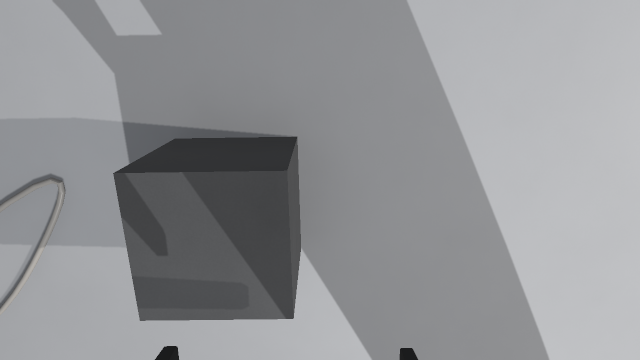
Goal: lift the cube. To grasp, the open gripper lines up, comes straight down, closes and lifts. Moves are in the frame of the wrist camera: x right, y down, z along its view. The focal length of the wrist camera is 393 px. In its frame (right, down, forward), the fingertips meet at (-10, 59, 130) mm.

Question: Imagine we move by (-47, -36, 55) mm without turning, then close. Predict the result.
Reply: A finger hits the cube on the way in.
